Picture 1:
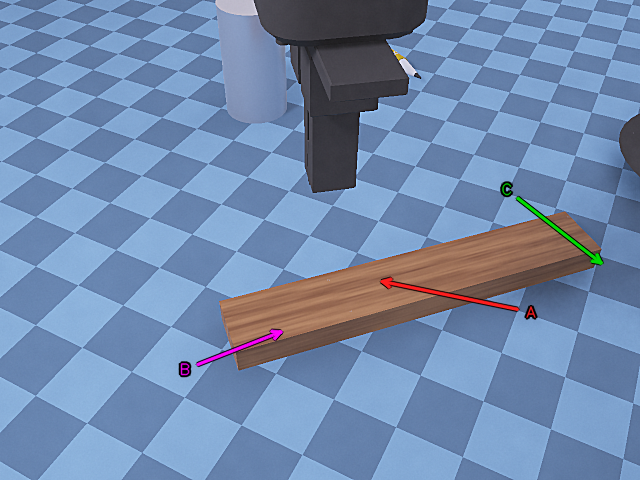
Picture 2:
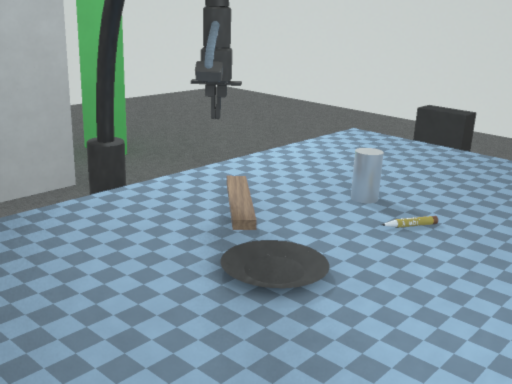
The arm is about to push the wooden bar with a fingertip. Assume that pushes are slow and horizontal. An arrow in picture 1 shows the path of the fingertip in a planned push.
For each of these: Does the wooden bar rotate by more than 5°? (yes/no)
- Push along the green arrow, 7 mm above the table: yes
